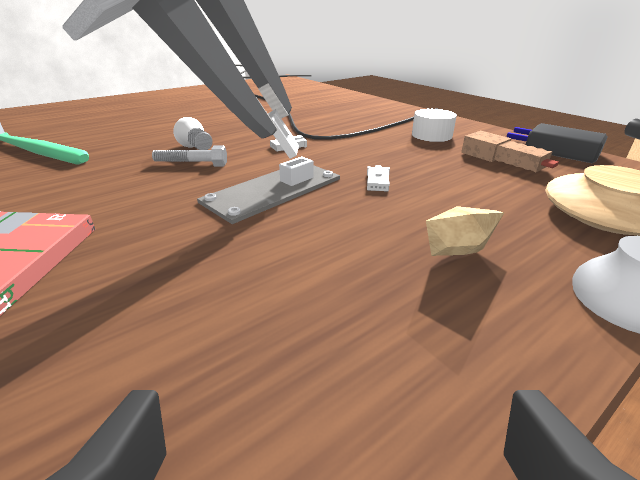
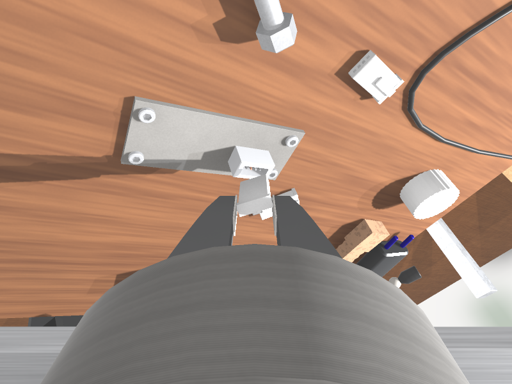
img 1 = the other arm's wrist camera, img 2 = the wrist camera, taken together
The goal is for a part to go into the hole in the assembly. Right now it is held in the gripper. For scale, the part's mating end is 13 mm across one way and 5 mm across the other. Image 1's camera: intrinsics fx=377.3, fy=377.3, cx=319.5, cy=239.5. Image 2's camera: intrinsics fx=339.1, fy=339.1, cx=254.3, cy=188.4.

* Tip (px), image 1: (294, 152)
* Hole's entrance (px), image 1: (296, 162)
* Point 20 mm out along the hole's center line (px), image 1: (295, 129)
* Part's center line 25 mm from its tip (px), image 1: (270, 116)
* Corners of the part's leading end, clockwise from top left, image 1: (292, 149), (299, 145), (297, 155), (289, 159)
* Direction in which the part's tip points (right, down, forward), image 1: [0.51, 0.68, 0.53]
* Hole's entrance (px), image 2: (254, 171)
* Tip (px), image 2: (254, 182)
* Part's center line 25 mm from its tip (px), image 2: (254, 205)
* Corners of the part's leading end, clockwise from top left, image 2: (239, 181), (266, 173), (269, 183), (243, 191)
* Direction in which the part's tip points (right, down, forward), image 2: [0.00, -0.39, 0.92]
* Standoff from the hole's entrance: 6.8 mm
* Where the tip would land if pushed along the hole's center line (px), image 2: (250, 172)
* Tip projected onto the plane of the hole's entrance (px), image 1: (295, 163)

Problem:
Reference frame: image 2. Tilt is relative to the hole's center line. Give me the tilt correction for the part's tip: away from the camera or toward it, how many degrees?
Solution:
Toward the camera, 30°

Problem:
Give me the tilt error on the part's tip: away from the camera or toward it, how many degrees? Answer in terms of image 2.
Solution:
Away from the camera, 30°

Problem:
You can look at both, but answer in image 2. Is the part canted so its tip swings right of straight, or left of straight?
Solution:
Right

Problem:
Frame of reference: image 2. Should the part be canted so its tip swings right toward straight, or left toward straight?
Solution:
Left

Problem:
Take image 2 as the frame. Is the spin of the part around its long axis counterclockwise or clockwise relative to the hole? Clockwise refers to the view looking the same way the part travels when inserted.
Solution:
Counterclockwise

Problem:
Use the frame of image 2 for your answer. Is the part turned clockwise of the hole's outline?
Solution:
No.

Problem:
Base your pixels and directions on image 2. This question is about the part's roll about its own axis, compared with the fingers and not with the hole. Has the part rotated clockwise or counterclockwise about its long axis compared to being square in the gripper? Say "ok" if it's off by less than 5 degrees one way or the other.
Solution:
Counterclockwise

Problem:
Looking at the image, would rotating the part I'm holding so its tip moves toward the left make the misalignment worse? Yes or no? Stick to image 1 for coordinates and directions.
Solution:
No

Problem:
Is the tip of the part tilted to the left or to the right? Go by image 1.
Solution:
The tip is tilted to the right.
